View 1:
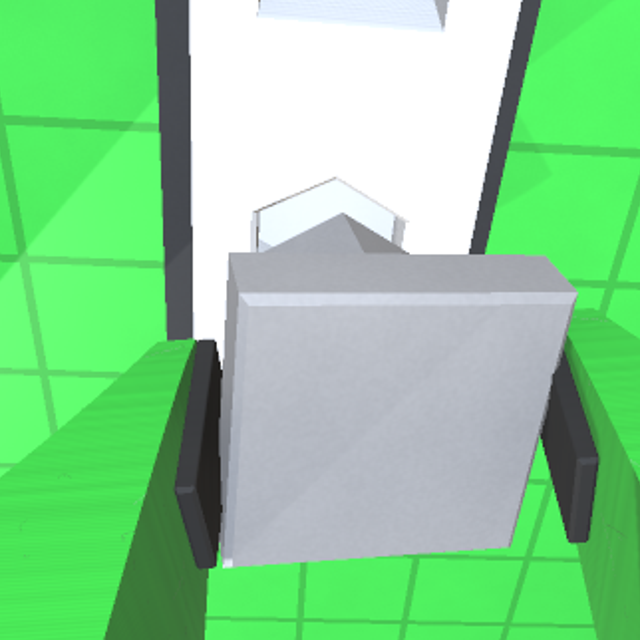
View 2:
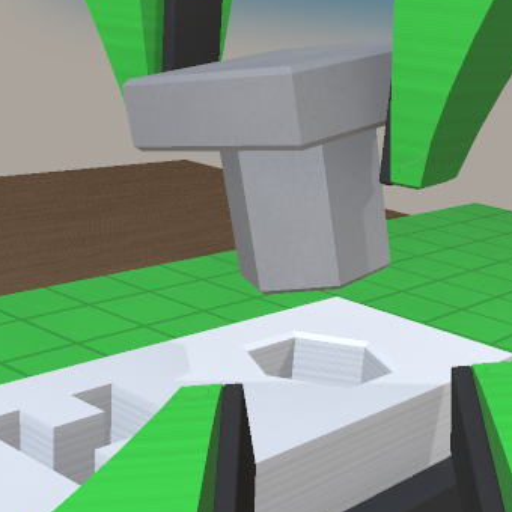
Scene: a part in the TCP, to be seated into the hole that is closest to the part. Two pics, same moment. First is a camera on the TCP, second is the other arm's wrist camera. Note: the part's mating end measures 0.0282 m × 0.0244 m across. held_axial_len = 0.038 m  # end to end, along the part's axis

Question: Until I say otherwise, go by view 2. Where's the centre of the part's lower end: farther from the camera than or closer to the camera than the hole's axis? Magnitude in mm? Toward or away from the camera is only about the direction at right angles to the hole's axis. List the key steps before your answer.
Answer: View 2: leading end at [314, 273], hole at [320, 357]
View 1: leading end at [331, 295], hole at [328, 256]
Let g be the gap along the axis, d the offset away from view 2's camera, and s the offset to the right in view 2
s ≈ -2.7 mm
In view 2 it looks 15.2 mm out along the axis: 0.94 g + 0.34 d = 15.2
In view 1 it looks 0.4 mm across the axis (right is positive): 0.53 d - 0.85 s = 0.4
Solving: g = 17.5 mm, d = -3.6 mm
=> closer, 3.6 mm
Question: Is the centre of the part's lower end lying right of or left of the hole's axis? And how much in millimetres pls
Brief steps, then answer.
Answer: Leading end at [314, 273], hole at [320, 357]
Gap along the axis ≈ 17.4 mm
Pushed straight in, it lands at [306, 362]
Its miss has a component of 13.9 px left
Scale that way ≈ 5.23 px/mm
Offset = 13.9 / 5.23 = 2.7 mm
=> left, 2.7 mm
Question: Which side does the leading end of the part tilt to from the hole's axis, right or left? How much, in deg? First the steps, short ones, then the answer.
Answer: Leading end at [314, 273]
30 mm back along its center line: [291, 104]
If it were straight, that would be at [331, 103]
The difference has a component of 39.7 px left
At about 5.84 px/mm, that's 39.7 / 5.84 = 6.8 mm
Its rear end leans asin(6.8 / 30) = 13° that way, so its leading end points right
=> right, 13°
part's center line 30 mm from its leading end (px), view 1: [378, 405]
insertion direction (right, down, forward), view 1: [-0.02, -0.63, 0.77]
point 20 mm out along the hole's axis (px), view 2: [330, 256]
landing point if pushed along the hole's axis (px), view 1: [330, 234]
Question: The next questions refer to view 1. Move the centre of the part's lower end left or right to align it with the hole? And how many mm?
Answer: left, 0.4 mm
